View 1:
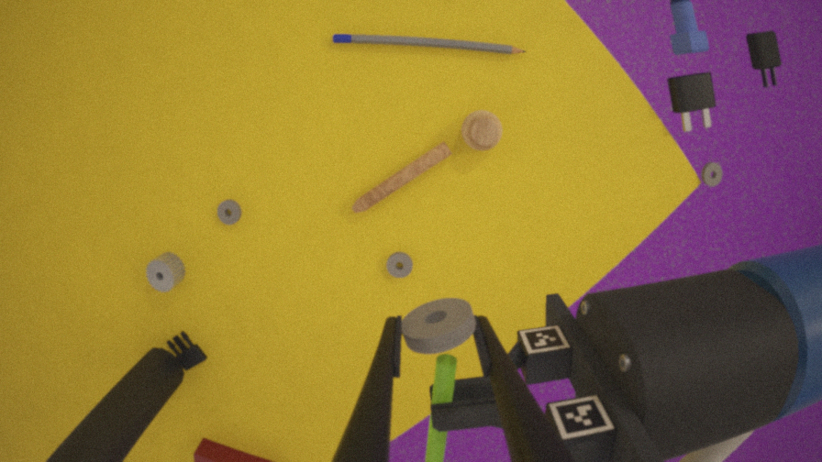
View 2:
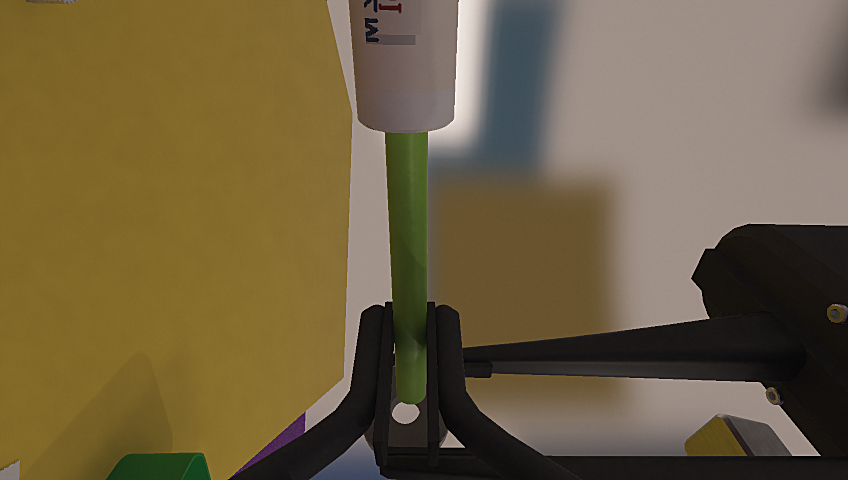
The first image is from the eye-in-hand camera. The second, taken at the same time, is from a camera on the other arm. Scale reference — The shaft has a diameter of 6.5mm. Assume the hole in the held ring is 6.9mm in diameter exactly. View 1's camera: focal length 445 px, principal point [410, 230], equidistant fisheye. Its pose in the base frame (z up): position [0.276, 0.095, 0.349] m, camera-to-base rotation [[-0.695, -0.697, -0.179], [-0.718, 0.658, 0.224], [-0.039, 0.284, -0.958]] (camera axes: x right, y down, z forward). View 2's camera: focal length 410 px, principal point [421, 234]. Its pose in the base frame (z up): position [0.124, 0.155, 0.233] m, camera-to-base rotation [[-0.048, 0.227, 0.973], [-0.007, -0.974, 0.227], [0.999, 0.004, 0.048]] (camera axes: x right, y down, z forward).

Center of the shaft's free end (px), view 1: [446, 359]
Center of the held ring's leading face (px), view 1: [440, 332]
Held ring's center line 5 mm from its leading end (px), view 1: [436, 318]
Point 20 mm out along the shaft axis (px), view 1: [453, 301]
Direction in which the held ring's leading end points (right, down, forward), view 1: [0.29, 0.91, 0.29]
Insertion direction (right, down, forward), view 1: [-0.05, 0.95, 0.31]
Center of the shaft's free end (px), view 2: [411, 392]
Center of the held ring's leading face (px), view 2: [405, 408]
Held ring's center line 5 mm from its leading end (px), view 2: [405, 414]
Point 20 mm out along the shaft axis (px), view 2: [412, 448]
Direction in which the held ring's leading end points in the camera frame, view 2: [0.01, -0.64, -0.76]
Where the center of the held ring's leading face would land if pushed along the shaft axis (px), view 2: [404, 382]
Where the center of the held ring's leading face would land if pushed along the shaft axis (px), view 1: [438, 356]
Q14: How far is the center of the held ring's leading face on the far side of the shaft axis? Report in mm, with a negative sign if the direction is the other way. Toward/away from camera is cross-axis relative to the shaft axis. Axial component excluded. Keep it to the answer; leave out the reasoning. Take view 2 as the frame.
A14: 3
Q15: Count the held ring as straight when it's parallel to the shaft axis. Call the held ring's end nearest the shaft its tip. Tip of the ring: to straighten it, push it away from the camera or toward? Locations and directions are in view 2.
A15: Away
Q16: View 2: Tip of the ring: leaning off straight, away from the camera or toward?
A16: Toward
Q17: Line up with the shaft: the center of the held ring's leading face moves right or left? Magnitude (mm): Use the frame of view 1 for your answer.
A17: 3 mm right
